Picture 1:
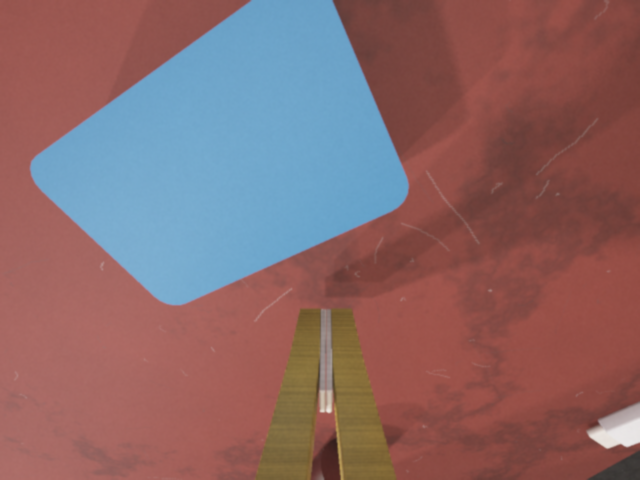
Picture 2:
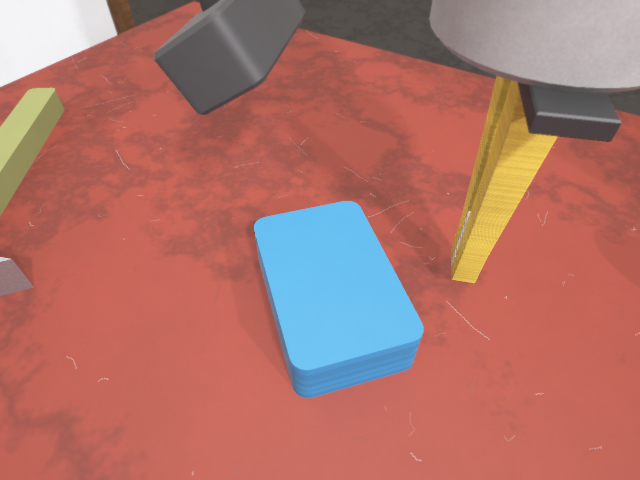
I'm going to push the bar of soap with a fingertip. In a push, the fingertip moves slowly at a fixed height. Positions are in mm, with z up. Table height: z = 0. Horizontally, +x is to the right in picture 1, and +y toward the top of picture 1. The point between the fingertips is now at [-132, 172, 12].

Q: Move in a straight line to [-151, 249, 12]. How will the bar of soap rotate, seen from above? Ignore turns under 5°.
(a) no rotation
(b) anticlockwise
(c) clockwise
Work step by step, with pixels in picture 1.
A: The push goes from [326, 318] to [257, 103].
In picture 1, it goes mostly up.
The center of mass is at [232, 168].
The push's line passes right of the center of mass.
Pushing up, right of the center of mass, turns it counterclockwise.
Answer: b

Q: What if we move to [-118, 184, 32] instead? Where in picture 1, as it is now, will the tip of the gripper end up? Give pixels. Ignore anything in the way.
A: [372, 339]

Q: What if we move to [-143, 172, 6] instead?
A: [300, 308]

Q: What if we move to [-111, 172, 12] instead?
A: [380, 319]
